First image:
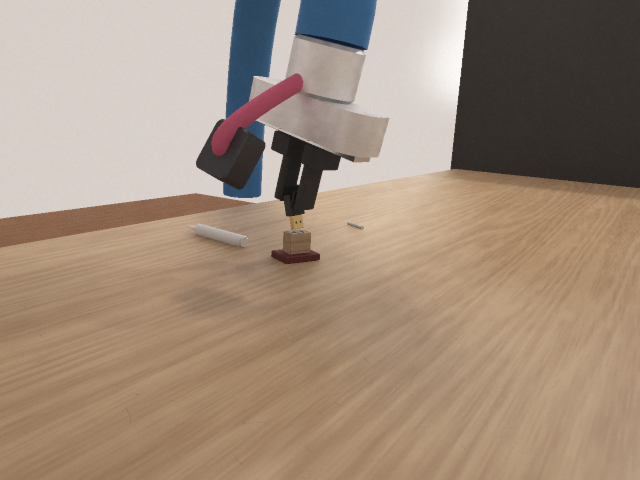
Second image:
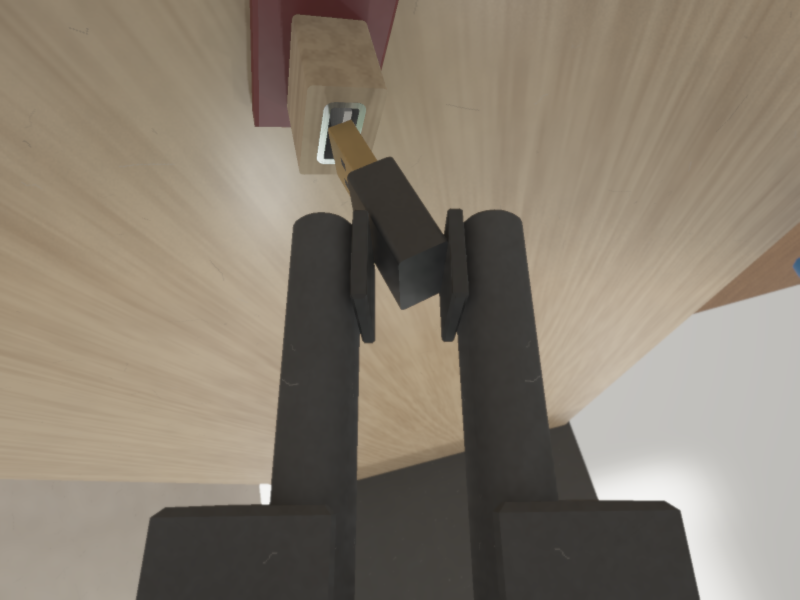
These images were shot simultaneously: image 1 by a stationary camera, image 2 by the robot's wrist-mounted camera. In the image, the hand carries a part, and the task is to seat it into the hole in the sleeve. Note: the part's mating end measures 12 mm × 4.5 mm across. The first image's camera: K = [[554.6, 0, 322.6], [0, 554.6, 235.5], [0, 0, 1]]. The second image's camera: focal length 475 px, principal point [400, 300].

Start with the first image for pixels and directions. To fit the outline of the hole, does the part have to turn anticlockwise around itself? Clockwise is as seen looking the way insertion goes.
No
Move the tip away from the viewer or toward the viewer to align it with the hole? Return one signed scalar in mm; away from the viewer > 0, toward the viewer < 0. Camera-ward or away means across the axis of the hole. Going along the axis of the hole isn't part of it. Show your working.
The first image: tip at [297, 228], hole at [297, 232]
The second image: tip at [343, 148], hole at [340, 135]
Let g be the gap along the axis, d the offset away from the first image's camera, and s the offset to the right in the first image
s ≈ 0.0 mm
In the first image it looks 3.0 mm out along the axis: 0.98 g + 0.21 d = 3.0
In the second image it looks 0.0 mm across the axis (right is positive): 0.65 d - 0.76 s = 0.0
Solving: g = 3.1 mm, d = 0.0 mm
Answer: 0.0
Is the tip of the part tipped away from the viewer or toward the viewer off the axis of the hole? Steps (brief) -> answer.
If it were straight, the part would be seen about 78° from end-on
It's seen about 86° from end-on
Its tail end leans 86 - 78 = 8° away from the viewer, so its tip points toward the viewer
Answer: Toward
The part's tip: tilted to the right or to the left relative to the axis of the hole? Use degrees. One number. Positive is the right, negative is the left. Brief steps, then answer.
Tip at [297, 228]
30 mm back along its center line: [292, 194]
If it were straight, that would be at [299, 194]
The difference has a component of 6.6 px to the left
At about 1.15 px/mm, that's 6.6 / 1.15 = 5.7 mm
Its tail end leans asin(5.7 / 30) = 11° that way, so its tip points to the right
Answer: +11
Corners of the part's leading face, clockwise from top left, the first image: [290, 229], [300, 227], [304, 227], [294, 229]
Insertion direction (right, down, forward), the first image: [-0.06, 0.97, 0.22]
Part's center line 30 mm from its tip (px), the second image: [422, 277]
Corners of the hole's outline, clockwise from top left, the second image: [330, 107], [360, 108], [348, 159], [322, 159]
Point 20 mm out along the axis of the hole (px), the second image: [362, 225]
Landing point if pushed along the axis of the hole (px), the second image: [340, 135]
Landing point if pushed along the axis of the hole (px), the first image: [297, 232]
